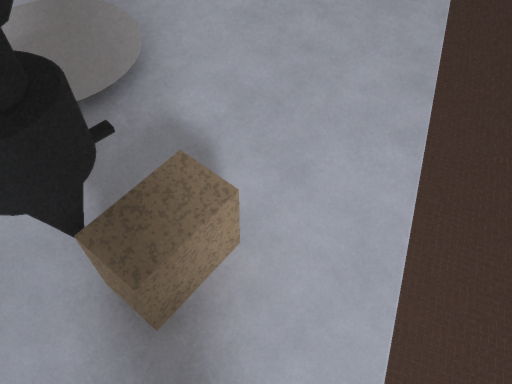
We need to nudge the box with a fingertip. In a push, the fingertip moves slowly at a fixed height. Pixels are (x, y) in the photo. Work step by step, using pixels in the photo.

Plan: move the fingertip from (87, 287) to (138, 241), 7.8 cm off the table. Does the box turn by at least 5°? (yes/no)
Center of mass: (168, 240)
The line of the push goes through the center of mass.
That leaves almost no lever to turn it.
Answer: no
